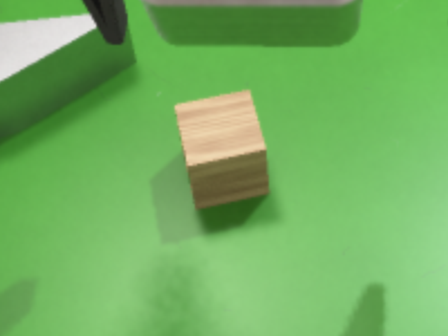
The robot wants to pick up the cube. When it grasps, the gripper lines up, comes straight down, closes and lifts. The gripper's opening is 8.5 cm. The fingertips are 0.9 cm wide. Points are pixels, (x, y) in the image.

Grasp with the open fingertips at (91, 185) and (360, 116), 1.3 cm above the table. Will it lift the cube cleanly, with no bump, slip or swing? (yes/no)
yes
